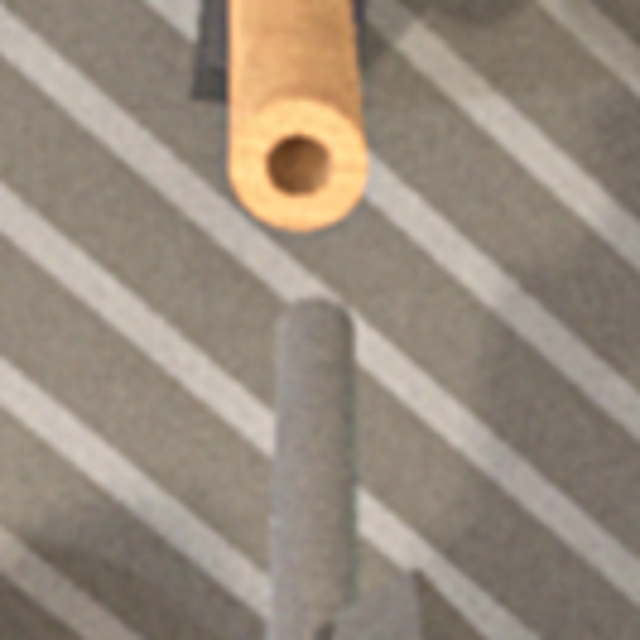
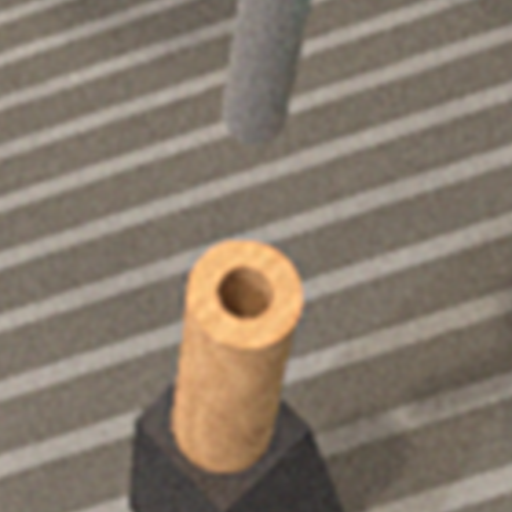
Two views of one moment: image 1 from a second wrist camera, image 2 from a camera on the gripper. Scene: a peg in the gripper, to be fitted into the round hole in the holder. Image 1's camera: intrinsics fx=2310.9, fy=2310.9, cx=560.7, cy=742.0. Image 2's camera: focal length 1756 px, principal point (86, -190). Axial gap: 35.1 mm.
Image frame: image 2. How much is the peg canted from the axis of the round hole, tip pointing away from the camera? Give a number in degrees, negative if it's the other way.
+3

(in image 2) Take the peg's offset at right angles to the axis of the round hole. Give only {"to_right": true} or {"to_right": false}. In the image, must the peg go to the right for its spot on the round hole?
{"to_right": true}

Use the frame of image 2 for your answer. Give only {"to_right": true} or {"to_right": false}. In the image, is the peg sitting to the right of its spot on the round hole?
{"to_right": false}

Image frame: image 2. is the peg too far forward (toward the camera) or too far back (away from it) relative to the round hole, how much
too far back, 2 mm

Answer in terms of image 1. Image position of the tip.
(316, 330)

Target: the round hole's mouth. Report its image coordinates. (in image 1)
(299, 165)

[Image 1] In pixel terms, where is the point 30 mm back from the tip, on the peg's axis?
(313, 557)

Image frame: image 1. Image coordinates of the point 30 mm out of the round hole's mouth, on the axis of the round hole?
(307, 327)

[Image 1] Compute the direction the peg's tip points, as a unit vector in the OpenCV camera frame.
[-0.07, -0.65, 0.75]

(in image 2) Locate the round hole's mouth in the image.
(245, 292)

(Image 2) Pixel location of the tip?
(254, 114)

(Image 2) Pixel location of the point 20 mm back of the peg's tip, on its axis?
(274, 7)

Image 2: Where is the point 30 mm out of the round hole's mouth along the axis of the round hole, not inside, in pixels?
(268, 160)

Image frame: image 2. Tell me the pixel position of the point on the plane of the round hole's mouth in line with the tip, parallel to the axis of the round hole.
(229, 275)

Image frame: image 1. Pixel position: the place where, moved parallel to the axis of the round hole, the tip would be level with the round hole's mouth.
(305, 139)

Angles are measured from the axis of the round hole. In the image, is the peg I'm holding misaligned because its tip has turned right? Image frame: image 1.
Yes

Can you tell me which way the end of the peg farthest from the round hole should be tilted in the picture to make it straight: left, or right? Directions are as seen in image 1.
Right
